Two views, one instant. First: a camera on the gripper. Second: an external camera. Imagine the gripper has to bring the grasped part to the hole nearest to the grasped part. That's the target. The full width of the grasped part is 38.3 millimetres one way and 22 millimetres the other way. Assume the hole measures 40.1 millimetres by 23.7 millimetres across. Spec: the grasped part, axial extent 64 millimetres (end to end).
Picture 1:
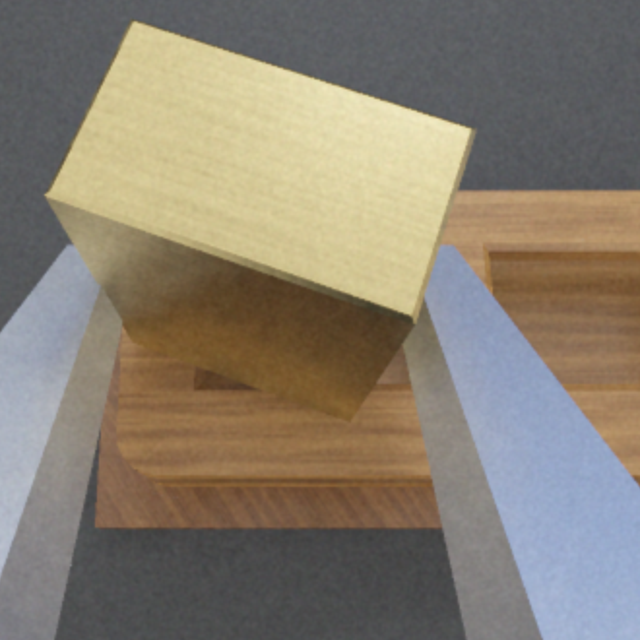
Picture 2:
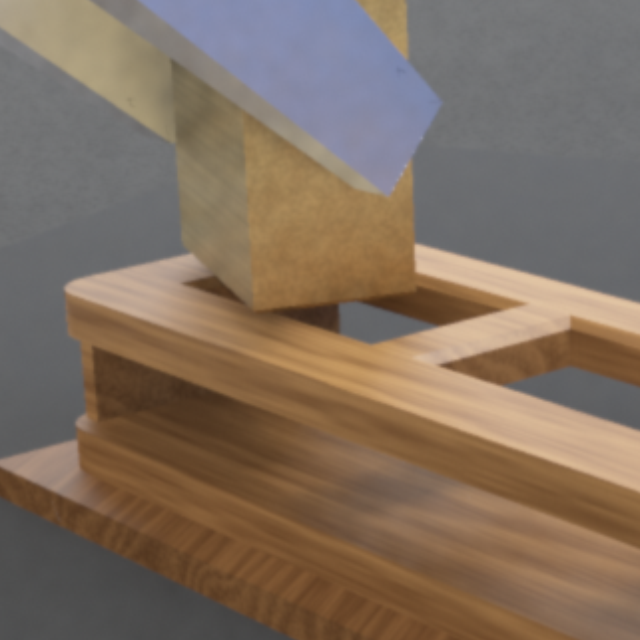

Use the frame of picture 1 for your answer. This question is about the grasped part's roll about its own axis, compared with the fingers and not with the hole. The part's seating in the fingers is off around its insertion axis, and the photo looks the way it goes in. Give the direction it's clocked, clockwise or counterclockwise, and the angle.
clockwise, 20°

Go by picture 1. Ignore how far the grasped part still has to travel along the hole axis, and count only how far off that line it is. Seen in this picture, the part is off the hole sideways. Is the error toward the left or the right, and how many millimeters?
Toward the left, 9.9 mm

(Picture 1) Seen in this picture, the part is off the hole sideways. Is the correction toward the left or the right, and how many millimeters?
Toward the right, 9.9 mm

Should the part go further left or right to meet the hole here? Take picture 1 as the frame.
right

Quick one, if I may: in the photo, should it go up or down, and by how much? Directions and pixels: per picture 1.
Up, 1.9 mm

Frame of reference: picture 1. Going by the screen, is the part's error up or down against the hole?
The error is down on the screen.

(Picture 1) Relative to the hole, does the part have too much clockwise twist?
Yes.

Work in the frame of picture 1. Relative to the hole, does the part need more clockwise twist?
No.
